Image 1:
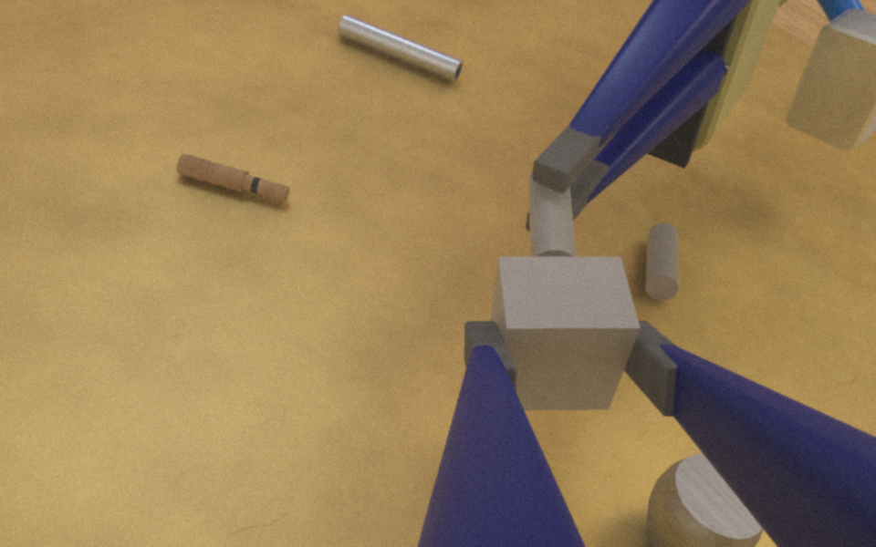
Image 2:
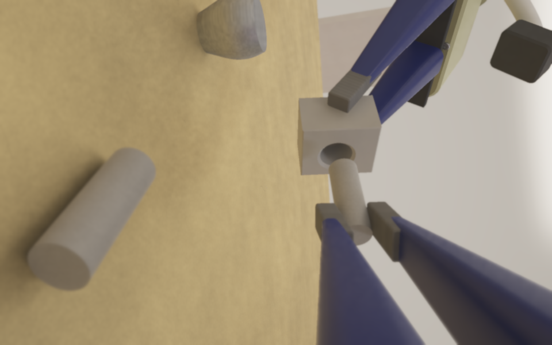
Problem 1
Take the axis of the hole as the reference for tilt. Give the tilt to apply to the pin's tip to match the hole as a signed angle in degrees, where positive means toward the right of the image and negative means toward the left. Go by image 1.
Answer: +5°
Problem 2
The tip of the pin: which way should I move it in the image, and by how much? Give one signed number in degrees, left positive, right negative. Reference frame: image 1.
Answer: -5°
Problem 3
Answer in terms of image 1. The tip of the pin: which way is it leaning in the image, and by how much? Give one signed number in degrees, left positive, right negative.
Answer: 5°
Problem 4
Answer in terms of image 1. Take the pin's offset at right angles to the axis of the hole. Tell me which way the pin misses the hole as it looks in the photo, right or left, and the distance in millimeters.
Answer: Right, 5.1 millimeters
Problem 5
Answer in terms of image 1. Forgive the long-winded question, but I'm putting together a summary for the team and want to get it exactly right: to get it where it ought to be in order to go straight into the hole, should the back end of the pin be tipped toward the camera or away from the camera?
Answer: Toward
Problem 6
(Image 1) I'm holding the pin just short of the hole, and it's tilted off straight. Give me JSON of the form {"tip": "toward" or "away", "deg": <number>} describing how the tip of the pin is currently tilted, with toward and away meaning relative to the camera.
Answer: {"tip": "toward", "deg": 2}
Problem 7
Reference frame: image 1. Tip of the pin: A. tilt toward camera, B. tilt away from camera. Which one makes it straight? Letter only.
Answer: B
